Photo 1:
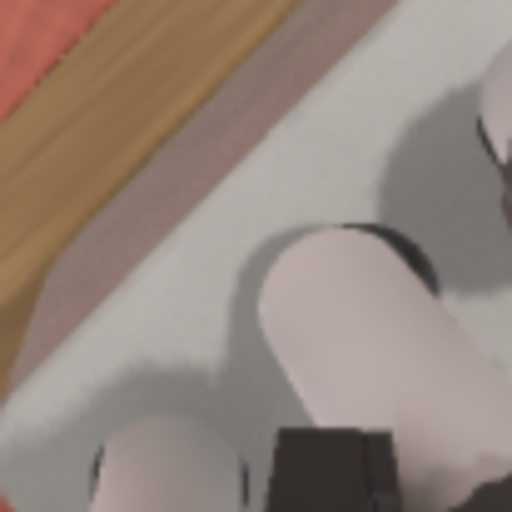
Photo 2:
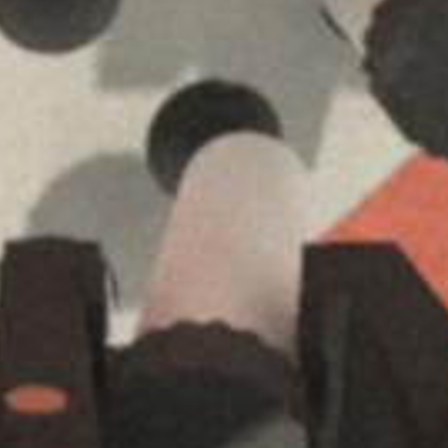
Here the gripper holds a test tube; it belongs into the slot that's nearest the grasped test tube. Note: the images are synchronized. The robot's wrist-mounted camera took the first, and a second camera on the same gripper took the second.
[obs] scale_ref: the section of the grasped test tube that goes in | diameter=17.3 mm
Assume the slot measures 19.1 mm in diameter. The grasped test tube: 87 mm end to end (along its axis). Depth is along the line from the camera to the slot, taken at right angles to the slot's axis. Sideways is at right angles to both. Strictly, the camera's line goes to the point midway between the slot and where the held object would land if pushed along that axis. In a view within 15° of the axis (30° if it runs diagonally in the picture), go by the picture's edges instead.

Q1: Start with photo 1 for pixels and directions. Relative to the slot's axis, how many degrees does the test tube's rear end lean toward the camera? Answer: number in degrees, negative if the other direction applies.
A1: -3
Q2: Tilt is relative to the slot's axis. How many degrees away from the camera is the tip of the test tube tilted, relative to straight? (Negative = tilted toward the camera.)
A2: -3°
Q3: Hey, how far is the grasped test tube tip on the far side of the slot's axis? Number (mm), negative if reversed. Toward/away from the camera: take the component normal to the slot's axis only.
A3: -3.8
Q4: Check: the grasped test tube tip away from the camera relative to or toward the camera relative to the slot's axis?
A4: Toward
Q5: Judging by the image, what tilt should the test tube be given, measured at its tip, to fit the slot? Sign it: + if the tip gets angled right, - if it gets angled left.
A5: 10°
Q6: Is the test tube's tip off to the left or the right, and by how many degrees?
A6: The left, 10°
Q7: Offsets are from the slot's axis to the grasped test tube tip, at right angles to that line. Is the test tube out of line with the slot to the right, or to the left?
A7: left
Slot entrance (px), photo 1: (358, 303)
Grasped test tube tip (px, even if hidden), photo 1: (334, 301)
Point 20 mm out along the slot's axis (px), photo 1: (366, 356)
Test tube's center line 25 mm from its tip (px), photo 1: (387, 375)
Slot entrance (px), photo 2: (214, 145)
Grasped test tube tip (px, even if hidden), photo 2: (245, 193)
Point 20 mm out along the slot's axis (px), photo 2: (231, 189)
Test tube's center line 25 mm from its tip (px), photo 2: (234, 252)
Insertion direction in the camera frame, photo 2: [0.02, -0.37, 0.93]
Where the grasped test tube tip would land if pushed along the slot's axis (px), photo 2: (235, 168)
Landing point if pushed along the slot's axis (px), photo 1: (331, 274)
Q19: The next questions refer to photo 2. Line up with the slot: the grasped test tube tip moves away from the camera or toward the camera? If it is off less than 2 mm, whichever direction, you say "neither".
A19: Toward
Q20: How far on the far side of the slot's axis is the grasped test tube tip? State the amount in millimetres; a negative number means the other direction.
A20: +4.4
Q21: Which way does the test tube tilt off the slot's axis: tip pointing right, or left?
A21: Right
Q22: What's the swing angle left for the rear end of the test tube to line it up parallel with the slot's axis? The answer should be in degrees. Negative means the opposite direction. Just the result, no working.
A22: -9
